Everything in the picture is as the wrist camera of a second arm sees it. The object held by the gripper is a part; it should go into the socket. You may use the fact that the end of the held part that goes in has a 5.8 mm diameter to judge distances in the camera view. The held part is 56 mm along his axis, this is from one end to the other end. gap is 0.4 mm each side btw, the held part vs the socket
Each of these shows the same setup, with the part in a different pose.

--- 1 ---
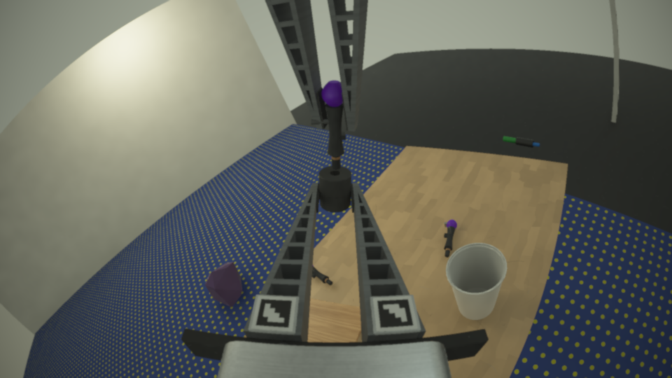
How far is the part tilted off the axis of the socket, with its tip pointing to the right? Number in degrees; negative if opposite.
1
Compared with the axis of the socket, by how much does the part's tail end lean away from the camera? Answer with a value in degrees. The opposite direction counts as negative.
-5
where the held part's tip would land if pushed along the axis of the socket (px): (336, 170)
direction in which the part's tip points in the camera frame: [0.02, 0.80, 0.60]

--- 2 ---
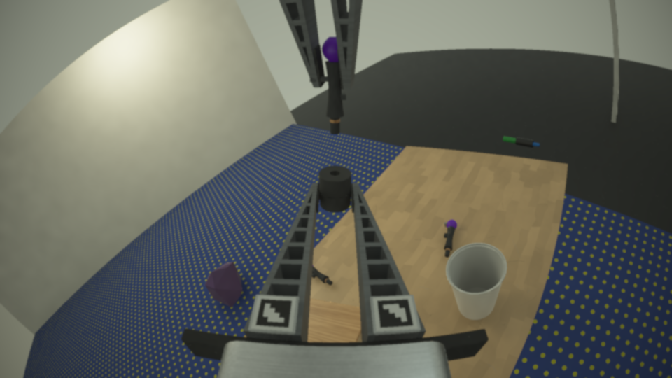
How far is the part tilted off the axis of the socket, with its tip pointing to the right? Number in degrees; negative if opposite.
0
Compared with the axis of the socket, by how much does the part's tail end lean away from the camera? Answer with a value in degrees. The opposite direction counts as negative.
0
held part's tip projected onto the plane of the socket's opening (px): (335, 172)
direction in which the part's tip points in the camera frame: [0.00, 0.85, 0.53]

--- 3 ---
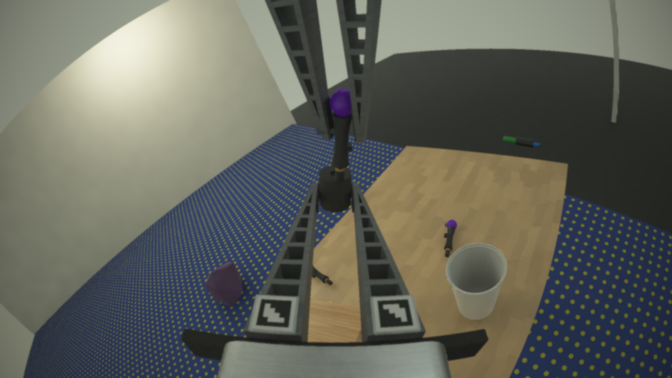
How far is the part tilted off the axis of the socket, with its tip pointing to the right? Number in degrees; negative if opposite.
-2
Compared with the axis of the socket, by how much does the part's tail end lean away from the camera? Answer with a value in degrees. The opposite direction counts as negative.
-6
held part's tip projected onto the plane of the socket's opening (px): (339, 179)
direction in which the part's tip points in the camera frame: [-0.03, 0.78, 0.62]

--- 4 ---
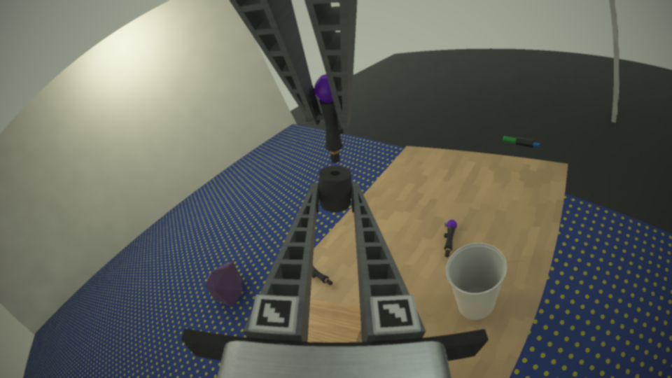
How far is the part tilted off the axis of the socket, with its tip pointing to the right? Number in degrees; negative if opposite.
5
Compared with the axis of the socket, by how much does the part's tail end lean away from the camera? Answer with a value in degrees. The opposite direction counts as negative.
-14
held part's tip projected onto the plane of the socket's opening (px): (335, 172)
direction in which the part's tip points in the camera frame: [0.08, 0.70, 0.71]

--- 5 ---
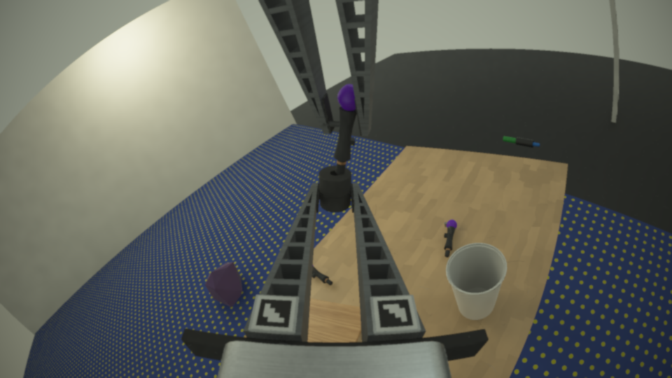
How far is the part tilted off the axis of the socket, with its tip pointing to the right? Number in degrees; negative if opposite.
-6
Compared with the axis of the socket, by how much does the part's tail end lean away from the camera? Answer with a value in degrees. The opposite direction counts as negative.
-2
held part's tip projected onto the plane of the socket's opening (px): (340, 173)
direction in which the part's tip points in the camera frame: [-0.11, 0.82, 0.56]

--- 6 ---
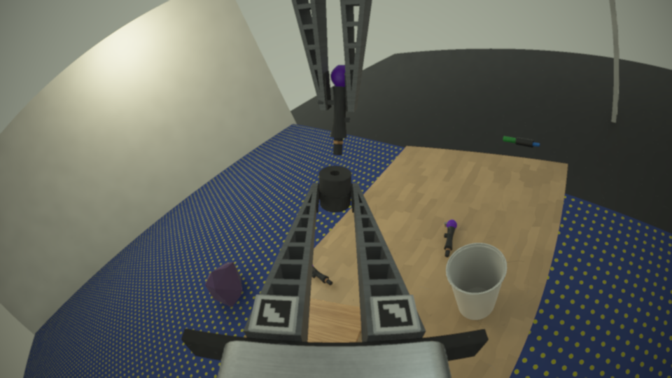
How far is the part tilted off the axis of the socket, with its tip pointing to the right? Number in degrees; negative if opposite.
-3
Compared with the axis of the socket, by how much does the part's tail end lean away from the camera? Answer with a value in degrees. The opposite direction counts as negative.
17
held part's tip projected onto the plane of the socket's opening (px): (337, 170)
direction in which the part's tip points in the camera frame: [-0.05, 0.96, 0.27]

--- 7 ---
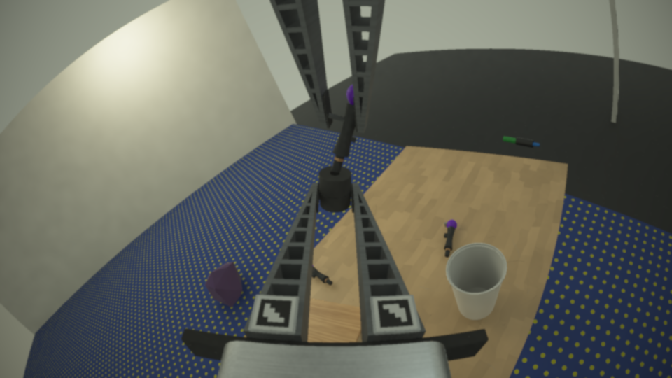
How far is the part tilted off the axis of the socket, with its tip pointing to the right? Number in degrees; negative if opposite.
-16
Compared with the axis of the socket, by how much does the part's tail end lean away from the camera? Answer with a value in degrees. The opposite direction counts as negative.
12
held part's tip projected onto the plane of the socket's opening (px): (335, 174)
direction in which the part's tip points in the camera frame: [-0.27, 0.90, 0.33]

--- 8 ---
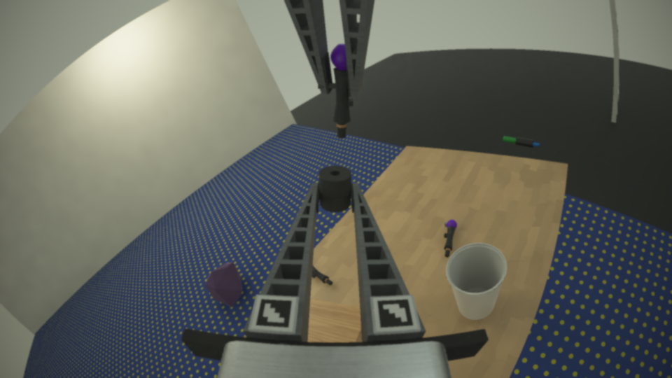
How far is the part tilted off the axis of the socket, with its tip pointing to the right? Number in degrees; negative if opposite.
-1
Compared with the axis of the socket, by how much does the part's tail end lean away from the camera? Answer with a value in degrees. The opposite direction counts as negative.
-6
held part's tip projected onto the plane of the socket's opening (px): (341, 169)
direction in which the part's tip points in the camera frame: [-0.01, 0.79, 0.62]
